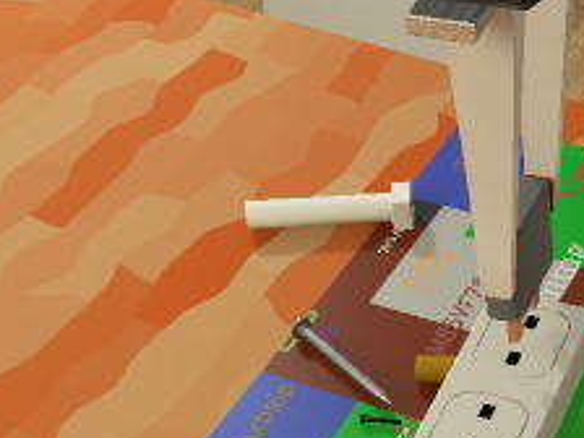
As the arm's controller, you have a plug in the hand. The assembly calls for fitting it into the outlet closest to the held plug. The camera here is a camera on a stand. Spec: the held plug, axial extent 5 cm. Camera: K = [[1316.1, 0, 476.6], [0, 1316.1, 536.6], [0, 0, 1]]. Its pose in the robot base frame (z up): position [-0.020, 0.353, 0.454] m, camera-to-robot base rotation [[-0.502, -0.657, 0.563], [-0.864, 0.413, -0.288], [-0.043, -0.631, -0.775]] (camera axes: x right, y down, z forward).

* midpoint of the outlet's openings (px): (522, 340)
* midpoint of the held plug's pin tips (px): (524, 321)
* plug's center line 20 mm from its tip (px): (520, 278)
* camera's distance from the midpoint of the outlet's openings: 52.6 cm
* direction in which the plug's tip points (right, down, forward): [0.11, 0.71, 0.70]
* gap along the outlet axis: 9.8 mm
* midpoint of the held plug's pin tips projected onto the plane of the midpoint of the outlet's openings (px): (525, 340)
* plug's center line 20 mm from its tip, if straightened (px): (524, 281)

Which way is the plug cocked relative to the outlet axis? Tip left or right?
right

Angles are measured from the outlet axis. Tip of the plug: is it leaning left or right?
Right.

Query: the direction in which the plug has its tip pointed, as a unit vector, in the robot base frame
[-0.12, 0.00, -0.99]

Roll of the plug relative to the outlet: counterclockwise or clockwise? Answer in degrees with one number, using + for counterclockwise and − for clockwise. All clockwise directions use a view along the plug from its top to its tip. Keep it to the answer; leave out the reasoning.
1.8

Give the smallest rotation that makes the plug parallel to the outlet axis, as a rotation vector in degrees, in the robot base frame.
[0, -7, 0]

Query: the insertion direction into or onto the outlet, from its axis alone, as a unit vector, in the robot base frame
[0.00, 0.00, -1.00]
